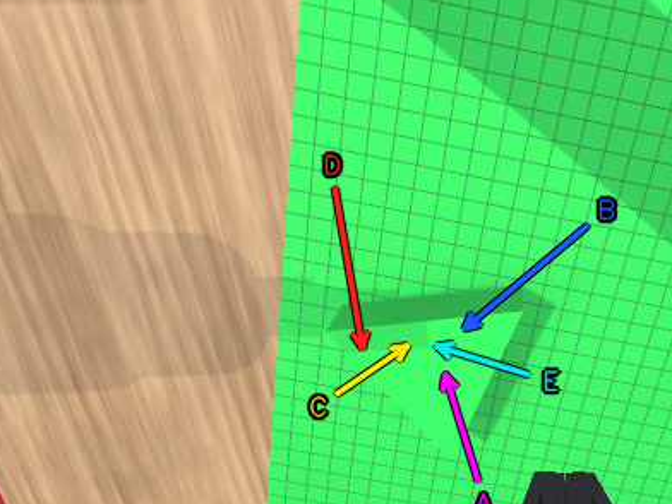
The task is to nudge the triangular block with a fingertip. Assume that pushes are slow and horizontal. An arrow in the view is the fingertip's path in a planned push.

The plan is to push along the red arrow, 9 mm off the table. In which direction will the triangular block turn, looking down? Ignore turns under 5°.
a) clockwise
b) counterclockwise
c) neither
b
